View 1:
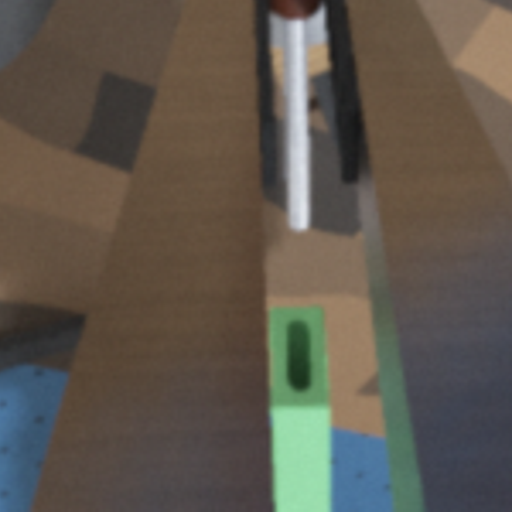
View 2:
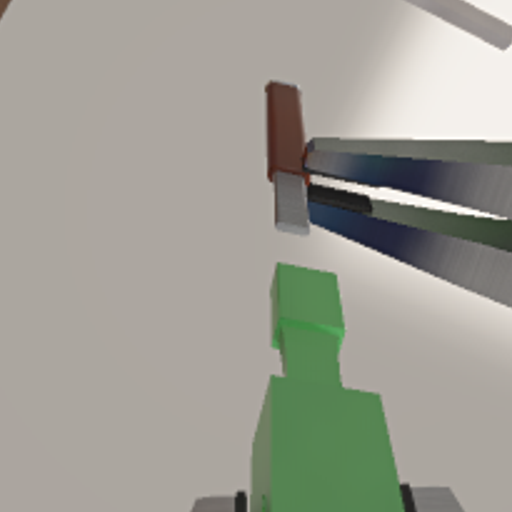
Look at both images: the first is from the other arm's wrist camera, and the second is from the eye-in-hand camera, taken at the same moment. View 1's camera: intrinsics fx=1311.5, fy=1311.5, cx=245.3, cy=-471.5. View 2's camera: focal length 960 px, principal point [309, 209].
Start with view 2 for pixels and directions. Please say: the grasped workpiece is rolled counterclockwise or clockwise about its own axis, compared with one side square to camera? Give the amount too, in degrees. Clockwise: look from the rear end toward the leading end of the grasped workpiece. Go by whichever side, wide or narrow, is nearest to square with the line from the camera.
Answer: 18° clockwise
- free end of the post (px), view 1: [297, 197]
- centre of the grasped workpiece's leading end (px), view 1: [298, 354]
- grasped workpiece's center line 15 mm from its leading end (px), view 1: [299, 433]
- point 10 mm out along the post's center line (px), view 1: [297, 258]
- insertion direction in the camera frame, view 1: [-0.03, -0.91, -0.40]
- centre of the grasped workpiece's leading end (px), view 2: [303, 281]
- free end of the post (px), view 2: [292, 229]
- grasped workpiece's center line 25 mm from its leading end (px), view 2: [309, 346]
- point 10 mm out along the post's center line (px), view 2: [294, 248]
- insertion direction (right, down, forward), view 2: [-0.05, -0.40, 0.91]
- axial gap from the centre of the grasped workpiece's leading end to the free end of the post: 25.1 mm
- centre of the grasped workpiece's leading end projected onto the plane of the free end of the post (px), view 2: [299, 230]
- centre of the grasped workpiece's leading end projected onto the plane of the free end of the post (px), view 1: [296, 208]
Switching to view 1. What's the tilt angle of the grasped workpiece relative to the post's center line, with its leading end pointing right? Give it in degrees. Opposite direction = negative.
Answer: 0
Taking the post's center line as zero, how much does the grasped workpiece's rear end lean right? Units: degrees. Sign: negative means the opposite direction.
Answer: 0
